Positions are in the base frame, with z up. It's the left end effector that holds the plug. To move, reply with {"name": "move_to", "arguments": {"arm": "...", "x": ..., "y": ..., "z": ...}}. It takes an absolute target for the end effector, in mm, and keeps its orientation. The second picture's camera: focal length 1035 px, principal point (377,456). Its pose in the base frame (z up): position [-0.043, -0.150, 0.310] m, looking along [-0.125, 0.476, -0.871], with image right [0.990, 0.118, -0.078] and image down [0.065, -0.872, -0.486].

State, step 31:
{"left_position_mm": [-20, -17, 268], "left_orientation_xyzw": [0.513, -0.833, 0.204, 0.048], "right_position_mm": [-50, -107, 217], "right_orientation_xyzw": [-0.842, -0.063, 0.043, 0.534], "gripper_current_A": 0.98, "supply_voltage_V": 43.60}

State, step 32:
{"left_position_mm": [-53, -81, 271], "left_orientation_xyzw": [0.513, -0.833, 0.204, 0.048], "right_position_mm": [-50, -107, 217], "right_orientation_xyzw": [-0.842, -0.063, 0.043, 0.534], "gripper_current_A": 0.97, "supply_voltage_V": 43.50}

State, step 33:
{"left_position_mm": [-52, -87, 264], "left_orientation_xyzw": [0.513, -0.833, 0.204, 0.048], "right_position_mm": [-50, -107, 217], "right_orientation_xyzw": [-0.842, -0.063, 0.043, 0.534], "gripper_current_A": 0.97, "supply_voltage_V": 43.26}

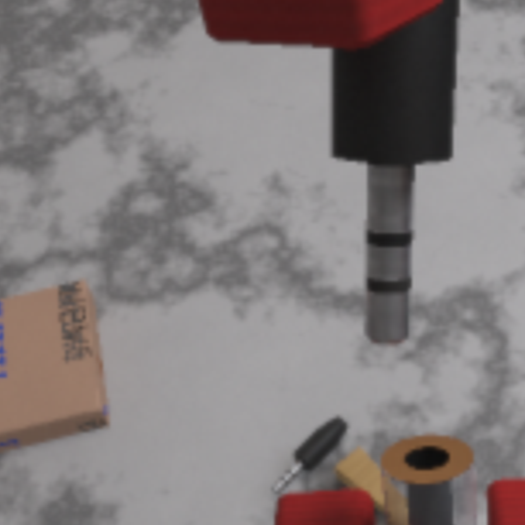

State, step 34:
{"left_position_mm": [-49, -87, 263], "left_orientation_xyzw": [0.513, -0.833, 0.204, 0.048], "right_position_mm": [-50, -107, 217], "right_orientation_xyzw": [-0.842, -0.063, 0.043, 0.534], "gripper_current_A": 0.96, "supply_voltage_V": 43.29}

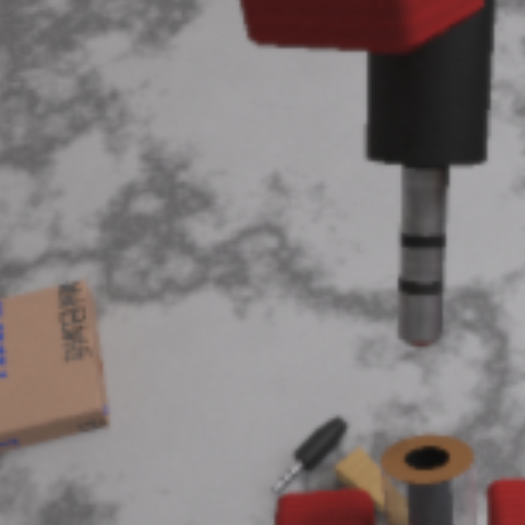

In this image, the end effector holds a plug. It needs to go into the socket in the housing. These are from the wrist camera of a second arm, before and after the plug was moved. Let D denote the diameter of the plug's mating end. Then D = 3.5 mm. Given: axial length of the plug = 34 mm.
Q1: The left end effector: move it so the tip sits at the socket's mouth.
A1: {"name": "move_to", "arguments": {"arm": "left", "x": -48, "y": -92, "z": 254}}
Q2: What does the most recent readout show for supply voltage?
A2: 43.29 V
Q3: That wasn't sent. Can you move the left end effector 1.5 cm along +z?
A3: {"name": "move_to", "arguments": {"arm": "left", "x": -49, "y": -87, "z": 278}}
